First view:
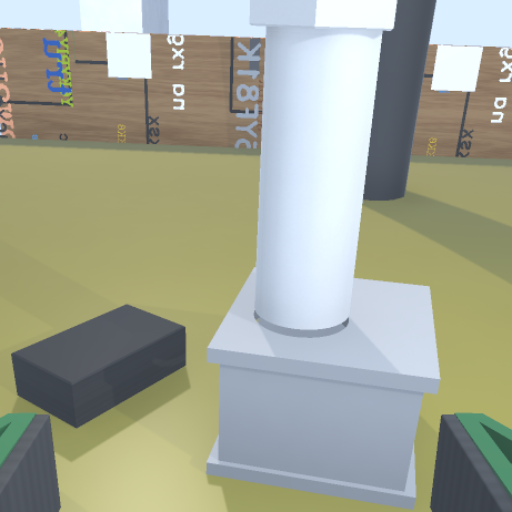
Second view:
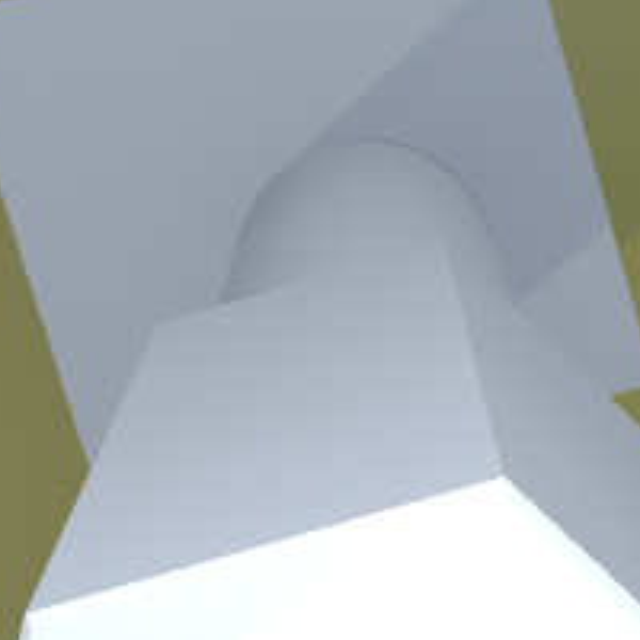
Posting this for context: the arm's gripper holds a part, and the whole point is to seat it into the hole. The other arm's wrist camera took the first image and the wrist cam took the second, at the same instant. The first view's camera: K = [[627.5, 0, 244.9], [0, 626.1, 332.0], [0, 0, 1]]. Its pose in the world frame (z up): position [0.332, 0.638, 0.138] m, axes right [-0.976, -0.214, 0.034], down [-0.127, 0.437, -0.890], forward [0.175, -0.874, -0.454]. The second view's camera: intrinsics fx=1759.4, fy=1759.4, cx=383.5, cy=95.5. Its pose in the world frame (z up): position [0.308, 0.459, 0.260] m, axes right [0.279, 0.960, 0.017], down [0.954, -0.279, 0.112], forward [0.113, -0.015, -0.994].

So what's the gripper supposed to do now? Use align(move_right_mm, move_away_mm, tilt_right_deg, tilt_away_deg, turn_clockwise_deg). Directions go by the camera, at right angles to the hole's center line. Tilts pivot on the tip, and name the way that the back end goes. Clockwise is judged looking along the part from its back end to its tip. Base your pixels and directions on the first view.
align(0.0, 0.0, 0, 0, 0)
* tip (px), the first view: (301, 308)
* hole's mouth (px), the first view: (301, 315)
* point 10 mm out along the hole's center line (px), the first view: (303, 288)
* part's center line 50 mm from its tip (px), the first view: (313, 155)
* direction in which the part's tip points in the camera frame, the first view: [-0.03, 0.89, 0.45]
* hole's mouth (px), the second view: (365, 266)
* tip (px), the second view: (365, 271)
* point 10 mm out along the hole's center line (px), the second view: (365, 284)
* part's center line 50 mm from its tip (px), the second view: (368, 387)
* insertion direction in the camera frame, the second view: [-0.02, -0.11, 0.99]
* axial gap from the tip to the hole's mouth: 2.7 mm
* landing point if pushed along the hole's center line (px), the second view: (365, 266)
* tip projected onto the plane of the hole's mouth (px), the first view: (301, 315)
